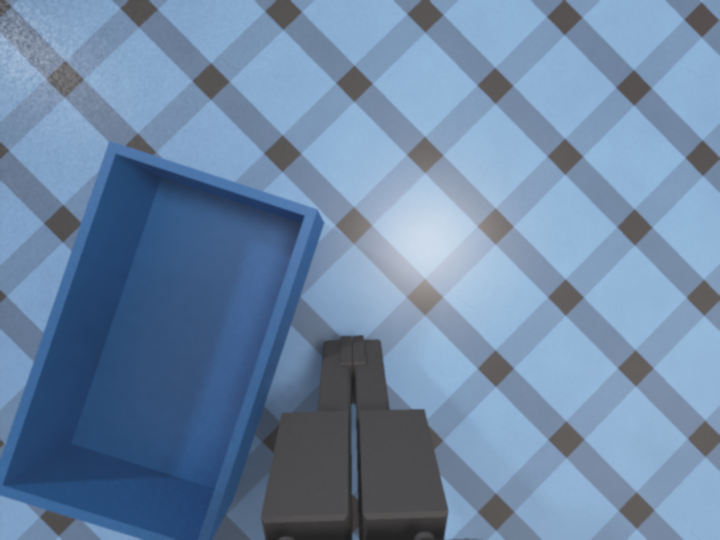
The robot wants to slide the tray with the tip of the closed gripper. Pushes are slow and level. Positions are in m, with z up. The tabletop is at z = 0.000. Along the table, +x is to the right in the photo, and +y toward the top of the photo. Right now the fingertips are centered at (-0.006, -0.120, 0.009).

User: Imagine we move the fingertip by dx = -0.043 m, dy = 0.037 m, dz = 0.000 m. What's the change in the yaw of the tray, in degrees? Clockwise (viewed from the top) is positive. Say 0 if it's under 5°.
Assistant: -15

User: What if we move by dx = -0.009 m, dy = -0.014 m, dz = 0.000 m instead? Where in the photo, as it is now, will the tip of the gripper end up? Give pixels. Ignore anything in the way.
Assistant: (334, 384)

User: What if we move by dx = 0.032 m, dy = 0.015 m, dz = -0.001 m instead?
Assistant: (418, 322)

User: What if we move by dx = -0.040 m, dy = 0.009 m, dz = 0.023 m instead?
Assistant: (258, 346)

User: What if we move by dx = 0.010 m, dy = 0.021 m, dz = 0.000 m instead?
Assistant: (373, 311)
